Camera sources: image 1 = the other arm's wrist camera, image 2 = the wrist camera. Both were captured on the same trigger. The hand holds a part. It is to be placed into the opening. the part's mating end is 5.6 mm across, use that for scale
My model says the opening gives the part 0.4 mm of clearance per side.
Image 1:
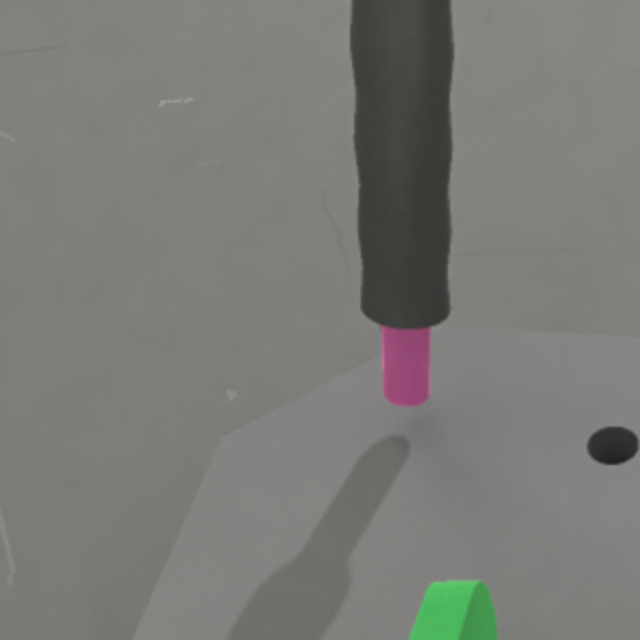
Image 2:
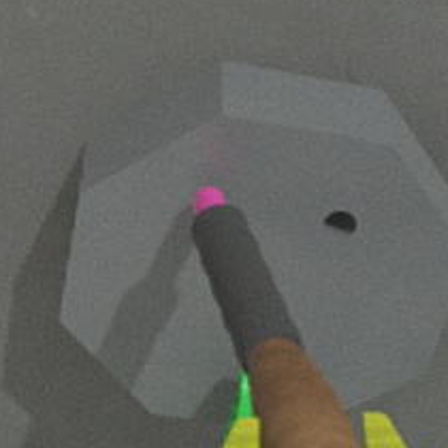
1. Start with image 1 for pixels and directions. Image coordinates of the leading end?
(406, 394)
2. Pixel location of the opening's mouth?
(613, 445)
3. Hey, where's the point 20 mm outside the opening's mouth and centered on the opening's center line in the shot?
(598, 320)
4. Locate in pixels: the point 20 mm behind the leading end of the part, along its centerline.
(405, 243)
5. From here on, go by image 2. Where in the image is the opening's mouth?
(339, 224)
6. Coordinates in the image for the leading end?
(207, 201)
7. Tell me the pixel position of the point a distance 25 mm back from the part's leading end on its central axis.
(234, 265)
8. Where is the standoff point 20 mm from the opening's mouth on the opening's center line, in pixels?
(347, 294)
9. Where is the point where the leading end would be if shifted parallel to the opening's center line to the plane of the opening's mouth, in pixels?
(207, 189)
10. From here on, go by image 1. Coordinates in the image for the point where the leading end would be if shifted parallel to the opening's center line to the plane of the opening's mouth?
(413, 414)
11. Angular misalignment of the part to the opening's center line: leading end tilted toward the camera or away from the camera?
toward
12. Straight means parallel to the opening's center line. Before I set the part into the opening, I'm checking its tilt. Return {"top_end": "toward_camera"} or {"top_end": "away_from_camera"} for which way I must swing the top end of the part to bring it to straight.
{"top_end": "toward_camera"}
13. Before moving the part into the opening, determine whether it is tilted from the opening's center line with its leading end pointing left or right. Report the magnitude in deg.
left, 12°
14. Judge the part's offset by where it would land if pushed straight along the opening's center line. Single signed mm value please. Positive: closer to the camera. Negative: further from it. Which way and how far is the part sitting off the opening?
-11.2
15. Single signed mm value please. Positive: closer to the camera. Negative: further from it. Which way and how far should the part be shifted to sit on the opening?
11.2
